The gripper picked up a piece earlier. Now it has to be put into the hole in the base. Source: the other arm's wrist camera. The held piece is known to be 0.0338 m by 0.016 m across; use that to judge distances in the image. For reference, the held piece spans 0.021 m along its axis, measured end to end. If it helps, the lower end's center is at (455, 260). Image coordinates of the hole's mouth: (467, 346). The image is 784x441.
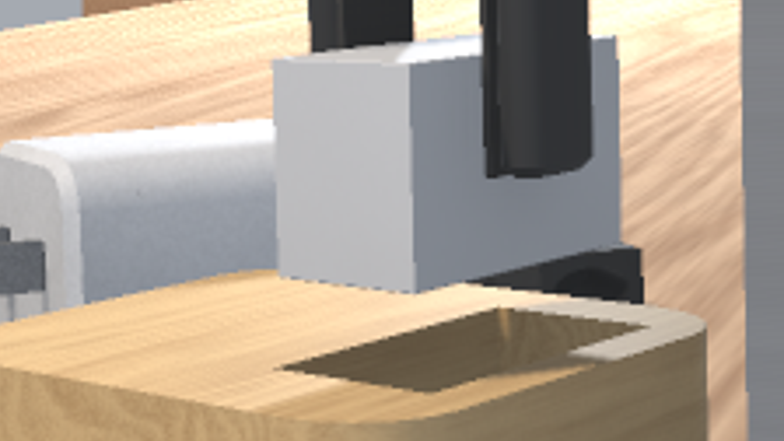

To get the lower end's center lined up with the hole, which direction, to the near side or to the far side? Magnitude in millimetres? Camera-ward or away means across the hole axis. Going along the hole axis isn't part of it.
1 mm to the near side
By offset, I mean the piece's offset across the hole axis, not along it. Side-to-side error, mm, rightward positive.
-1 mm
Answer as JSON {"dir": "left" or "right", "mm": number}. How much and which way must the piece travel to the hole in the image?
{"dir": "right", "mm": 1}
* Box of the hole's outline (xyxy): [272, 306, 652, 394]
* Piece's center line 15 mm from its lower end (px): (451, 106)
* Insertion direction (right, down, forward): [0.04, 1.00, 0.08]
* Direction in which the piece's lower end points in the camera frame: [0.04, 1.00, 0.08]
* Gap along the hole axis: 8 mm
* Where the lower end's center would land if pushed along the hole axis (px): (457, 345)
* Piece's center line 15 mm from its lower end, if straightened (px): (450, 106)
